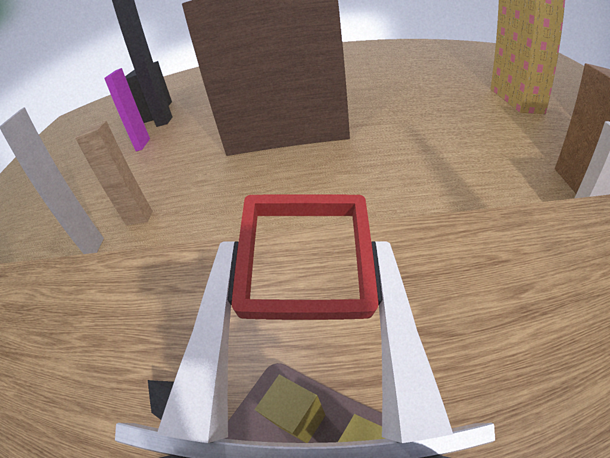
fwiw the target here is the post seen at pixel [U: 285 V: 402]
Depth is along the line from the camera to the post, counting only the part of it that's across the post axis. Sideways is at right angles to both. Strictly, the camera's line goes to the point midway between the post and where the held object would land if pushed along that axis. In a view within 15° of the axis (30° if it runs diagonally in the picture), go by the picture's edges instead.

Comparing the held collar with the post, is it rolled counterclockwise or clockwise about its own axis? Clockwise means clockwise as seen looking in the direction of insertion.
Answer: Counterclockwise
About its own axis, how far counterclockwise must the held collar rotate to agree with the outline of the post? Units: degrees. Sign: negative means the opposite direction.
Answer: -31
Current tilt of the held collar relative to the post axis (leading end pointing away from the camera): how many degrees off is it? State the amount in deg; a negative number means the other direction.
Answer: 14
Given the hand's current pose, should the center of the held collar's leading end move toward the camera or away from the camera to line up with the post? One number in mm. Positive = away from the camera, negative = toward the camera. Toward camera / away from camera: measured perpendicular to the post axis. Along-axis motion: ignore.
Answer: -17.3
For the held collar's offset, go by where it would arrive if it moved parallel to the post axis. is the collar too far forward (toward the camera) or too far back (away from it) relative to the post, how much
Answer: too far back, 17.3 mm
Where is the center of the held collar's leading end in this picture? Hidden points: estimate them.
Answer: (305, 258)
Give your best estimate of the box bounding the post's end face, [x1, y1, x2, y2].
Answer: [254, 374, 317, 433]
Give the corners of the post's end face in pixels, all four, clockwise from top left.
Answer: (279, 374), (317, 395), (292, 433), (254, 409)
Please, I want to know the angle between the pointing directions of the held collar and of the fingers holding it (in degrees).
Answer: 90 degrees
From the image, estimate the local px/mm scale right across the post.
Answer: 1.8
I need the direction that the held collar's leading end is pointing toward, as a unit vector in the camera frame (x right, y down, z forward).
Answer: [0.00, 0.55, 0.84]
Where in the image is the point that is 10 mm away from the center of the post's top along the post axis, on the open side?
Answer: (281, 398)
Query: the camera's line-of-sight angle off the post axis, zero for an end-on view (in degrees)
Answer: 17 degrees
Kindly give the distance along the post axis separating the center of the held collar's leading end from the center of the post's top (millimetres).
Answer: 87.8 mm
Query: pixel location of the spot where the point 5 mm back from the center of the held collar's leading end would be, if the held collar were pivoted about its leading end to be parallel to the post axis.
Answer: (302, 249)
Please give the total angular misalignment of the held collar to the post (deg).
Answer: 14 degrees
